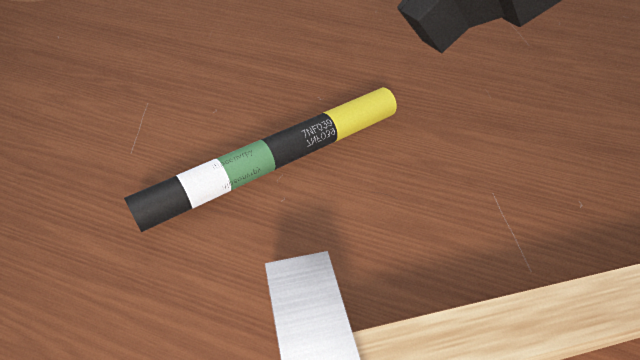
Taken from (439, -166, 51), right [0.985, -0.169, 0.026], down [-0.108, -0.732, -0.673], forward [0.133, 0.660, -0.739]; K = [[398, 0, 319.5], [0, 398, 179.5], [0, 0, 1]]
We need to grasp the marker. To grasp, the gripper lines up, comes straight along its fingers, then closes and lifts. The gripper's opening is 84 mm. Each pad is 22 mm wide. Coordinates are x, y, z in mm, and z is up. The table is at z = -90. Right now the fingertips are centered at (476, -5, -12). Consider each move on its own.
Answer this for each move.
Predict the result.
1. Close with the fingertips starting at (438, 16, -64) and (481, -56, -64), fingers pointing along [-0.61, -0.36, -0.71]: The fingers miss it, and close on air.
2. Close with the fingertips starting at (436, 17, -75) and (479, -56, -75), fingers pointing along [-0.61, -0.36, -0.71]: It's held firmly, and lifts cleanly.
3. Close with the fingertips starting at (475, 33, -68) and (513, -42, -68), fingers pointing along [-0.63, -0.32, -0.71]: It slips out of the fingers as they lift.
